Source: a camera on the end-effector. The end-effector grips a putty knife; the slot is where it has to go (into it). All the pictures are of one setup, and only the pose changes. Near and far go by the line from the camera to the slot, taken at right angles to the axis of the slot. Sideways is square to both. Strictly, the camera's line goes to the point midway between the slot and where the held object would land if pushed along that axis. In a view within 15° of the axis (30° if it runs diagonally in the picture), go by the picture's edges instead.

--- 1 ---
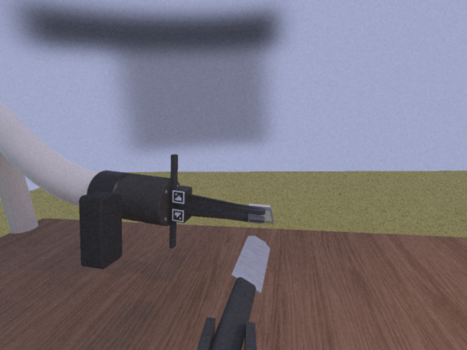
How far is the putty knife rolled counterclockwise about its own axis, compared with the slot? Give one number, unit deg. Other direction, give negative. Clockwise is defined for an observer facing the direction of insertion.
-24

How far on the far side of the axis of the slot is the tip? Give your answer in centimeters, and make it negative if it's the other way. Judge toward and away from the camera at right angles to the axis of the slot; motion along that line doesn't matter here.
0.58

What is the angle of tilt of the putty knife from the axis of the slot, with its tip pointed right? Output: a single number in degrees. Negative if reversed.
10

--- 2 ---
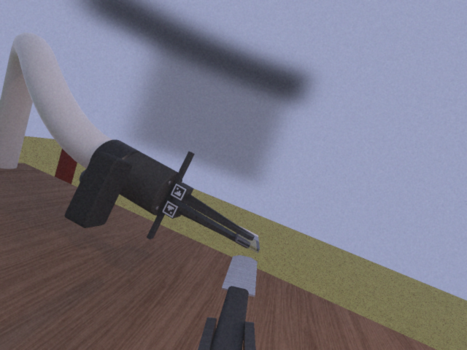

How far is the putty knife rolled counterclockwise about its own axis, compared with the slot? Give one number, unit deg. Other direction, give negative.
17

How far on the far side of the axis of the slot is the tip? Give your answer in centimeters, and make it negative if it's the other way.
0.30

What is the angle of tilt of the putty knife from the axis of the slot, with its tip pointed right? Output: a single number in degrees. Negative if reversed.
4

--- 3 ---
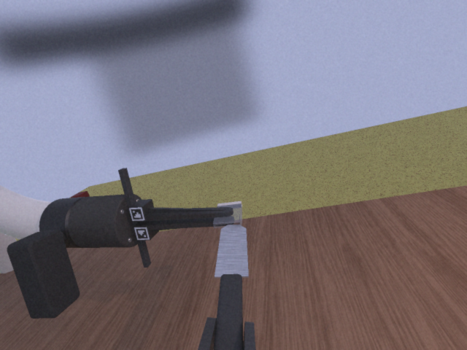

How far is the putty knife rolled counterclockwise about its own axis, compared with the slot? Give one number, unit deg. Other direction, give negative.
-6

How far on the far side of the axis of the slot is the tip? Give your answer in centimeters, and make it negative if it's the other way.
-0.06

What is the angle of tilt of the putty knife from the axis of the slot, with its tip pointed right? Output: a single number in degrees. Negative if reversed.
-1

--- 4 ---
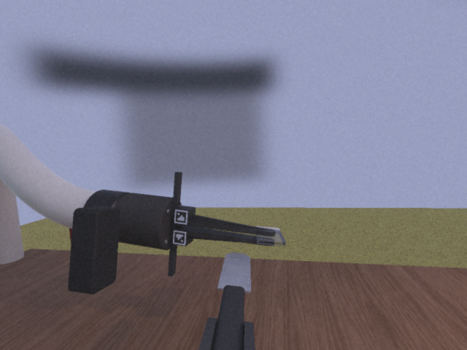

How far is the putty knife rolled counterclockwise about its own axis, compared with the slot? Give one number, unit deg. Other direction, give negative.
-1

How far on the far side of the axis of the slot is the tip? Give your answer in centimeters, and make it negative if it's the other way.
0.73

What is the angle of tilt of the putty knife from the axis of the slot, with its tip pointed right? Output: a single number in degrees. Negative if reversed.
0

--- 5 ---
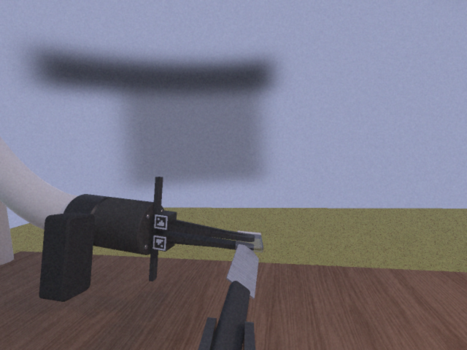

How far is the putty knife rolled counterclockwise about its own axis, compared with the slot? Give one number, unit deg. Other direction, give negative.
-31

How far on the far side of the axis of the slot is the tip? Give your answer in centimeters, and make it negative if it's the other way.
-0.02

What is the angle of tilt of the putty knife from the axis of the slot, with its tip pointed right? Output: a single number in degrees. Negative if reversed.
5

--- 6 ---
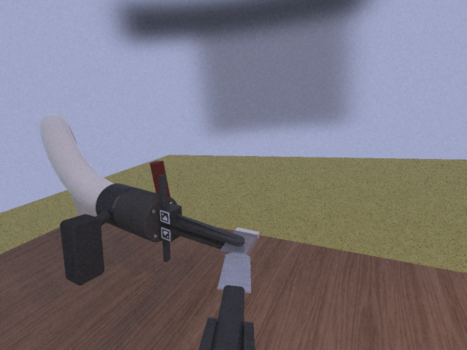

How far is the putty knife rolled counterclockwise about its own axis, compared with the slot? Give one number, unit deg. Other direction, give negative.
0

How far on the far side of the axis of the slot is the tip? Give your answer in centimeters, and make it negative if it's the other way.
-0.73

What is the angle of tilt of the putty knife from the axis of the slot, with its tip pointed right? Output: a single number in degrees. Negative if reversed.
-9

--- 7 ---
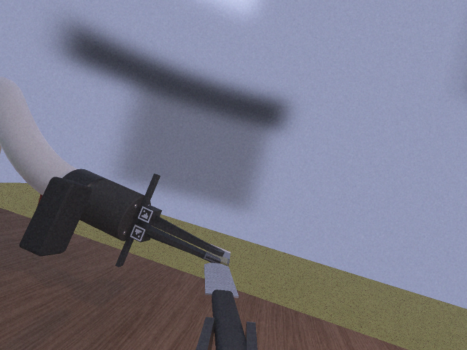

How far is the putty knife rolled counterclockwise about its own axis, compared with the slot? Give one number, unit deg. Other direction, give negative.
13

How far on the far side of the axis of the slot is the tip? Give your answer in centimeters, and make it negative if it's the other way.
-0.41

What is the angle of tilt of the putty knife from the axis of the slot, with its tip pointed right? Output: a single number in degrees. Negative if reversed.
-8

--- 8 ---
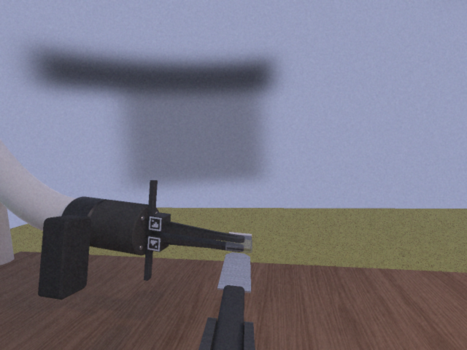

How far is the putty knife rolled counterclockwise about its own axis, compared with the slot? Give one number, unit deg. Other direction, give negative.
0

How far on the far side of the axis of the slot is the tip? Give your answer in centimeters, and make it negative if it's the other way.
0.00

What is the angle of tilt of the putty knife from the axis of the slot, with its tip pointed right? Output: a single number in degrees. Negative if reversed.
0
